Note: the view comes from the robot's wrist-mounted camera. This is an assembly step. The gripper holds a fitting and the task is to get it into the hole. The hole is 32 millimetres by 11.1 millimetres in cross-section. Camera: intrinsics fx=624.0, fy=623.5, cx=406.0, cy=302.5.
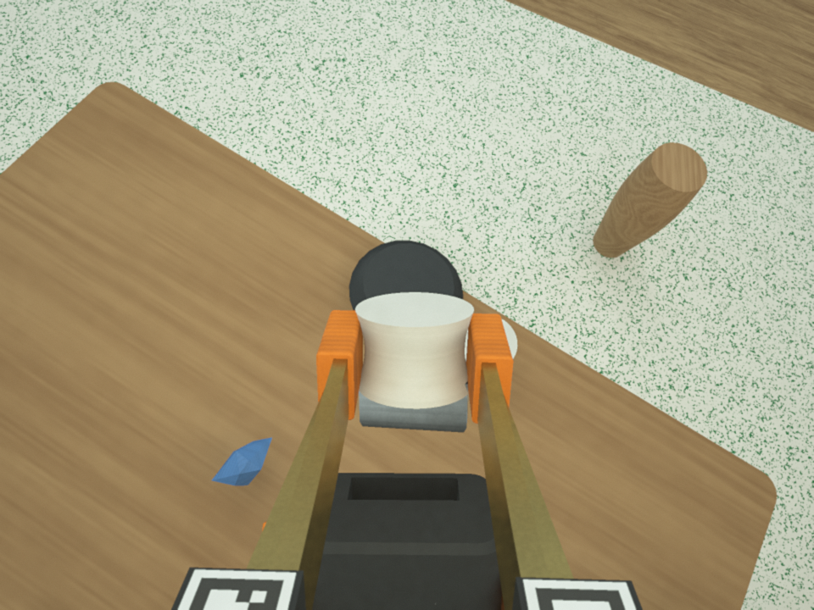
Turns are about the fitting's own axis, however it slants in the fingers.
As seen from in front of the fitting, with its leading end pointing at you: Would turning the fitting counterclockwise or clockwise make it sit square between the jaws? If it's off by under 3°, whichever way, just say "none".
clockwise
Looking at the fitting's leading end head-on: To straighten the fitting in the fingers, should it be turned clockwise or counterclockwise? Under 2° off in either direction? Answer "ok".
clockwise
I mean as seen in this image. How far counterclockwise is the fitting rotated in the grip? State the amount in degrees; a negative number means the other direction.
-6
